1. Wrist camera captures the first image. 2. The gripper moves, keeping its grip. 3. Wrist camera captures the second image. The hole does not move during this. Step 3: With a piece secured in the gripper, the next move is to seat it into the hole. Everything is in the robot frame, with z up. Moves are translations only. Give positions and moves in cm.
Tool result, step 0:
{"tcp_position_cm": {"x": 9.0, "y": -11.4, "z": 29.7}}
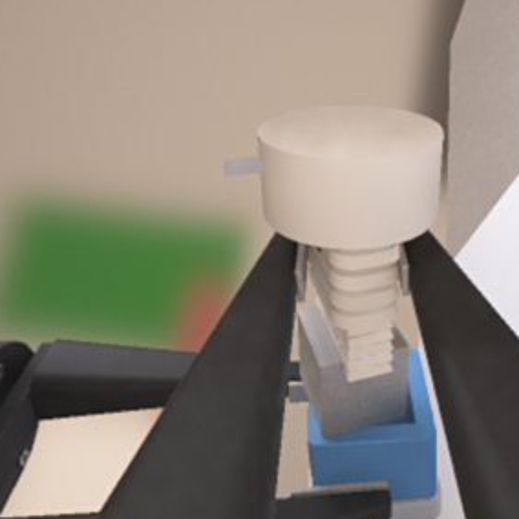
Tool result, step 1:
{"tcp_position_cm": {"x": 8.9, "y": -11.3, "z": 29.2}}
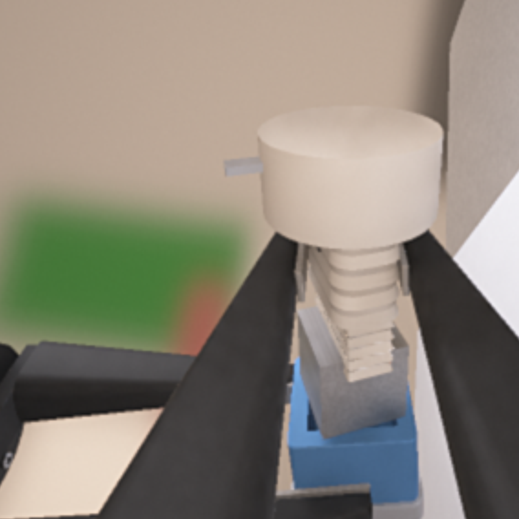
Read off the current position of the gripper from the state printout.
{"x": 8.9, "y": -11.3, "z": 29.2}
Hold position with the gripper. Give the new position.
{"x": 8.9, "y": -11.3, "z": 29.2}
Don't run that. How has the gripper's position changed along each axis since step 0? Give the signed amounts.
{"x": -0.1, "y": 0.1, "z": -0.5}
